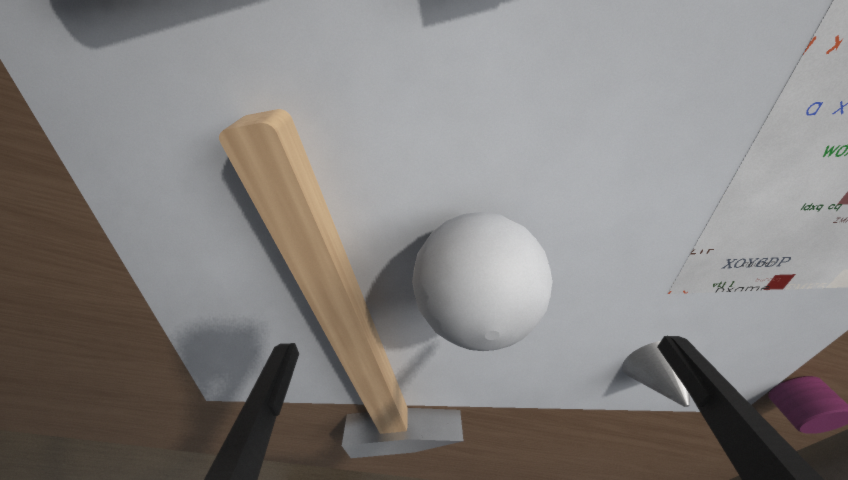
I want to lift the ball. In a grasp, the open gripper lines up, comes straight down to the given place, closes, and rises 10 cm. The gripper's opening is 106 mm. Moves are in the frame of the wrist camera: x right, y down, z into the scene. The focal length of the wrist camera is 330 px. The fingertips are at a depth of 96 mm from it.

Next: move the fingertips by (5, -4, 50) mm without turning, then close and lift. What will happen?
It's held firmly, and lifts cleanly.

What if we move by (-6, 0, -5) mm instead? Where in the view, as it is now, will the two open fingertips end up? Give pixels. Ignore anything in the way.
(267, 353) and (649, 346)

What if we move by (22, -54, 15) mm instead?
(380, 173) and (692, 168)
